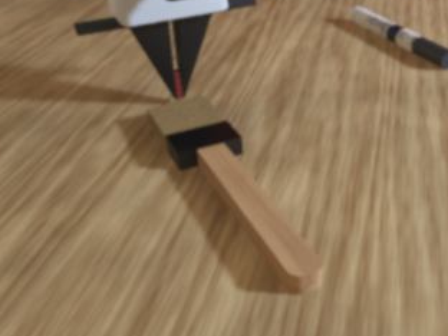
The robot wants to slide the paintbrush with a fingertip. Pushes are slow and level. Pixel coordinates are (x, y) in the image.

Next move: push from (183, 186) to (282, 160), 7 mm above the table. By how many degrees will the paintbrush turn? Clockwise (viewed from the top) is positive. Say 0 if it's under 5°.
-32
